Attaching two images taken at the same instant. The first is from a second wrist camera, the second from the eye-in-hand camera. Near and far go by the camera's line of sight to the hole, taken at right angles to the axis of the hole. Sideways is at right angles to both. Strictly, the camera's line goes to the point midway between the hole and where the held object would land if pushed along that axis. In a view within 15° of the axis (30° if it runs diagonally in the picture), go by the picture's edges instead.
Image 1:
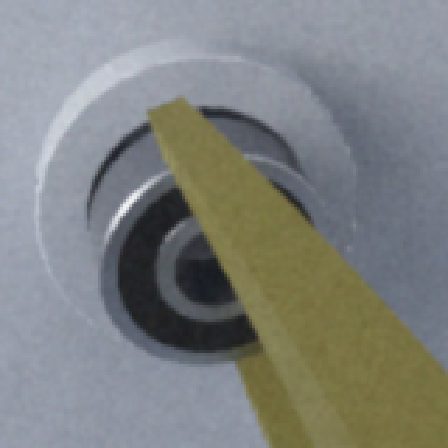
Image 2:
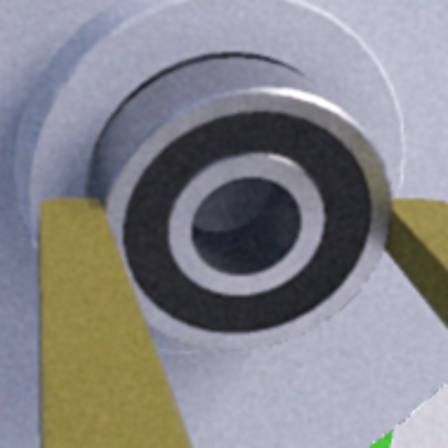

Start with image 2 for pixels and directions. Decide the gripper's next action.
Swing the held object's rear end 5° to the right and 4° toward the top of the picture, pivoting on its leading end. Then push it straight in.
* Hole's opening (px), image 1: [200, 216]
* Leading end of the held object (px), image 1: [200, 223]
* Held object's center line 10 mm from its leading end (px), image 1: [218, 264]
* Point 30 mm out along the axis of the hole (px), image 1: [237, 343]
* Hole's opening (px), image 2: [216, 183]
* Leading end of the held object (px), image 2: [221, 186]
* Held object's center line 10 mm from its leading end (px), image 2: [244, 224]
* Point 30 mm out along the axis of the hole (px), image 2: [333, 298]
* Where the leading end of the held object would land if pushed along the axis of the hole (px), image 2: [216, 181]
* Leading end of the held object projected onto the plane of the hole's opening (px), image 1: [198, 217]
